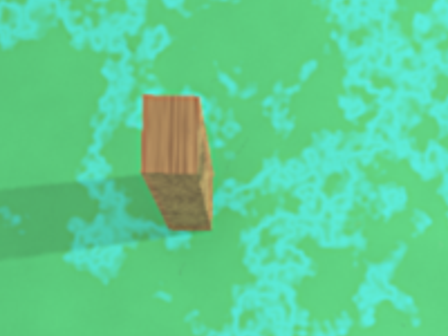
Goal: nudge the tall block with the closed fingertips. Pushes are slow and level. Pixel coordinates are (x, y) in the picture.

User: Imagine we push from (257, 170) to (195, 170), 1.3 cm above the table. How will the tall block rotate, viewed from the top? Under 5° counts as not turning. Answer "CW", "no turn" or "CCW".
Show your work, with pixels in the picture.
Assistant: In the picture, it goes mostly left.
The center of mass is at (182, 172). Projected to the push's height, it's at (189, 195).
The push's line passes above the center of mass.
Pushing left, above the center of mass, turns it counterclockwise.
Answer: CCW
